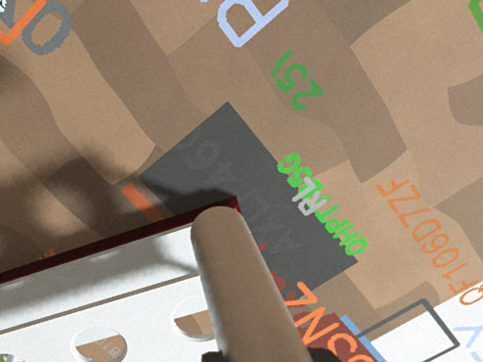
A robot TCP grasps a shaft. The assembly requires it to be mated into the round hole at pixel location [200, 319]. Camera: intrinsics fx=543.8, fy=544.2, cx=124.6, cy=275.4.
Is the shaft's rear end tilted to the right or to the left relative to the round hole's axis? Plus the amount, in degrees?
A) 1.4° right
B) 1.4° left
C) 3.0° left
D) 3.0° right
D
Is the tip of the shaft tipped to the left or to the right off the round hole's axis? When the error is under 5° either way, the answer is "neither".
neither
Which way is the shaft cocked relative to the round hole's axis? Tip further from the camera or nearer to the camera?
further
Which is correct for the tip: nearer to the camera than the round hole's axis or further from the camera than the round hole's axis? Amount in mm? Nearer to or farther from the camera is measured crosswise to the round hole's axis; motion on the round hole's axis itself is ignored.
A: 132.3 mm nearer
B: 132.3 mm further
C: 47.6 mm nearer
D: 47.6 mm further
C
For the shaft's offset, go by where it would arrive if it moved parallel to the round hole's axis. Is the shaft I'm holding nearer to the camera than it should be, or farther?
It's nearer than it should be.
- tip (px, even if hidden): (217, 230)
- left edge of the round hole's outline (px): (173, 323)
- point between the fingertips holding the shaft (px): (263, 355)
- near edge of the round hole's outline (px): (196, 298)
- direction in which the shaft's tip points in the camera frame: [0.00, -0.49, 0.87]
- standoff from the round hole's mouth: 14.3 mm
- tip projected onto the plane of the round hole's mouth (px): (213, 209)
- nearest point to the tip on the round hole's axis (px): (203, 343)
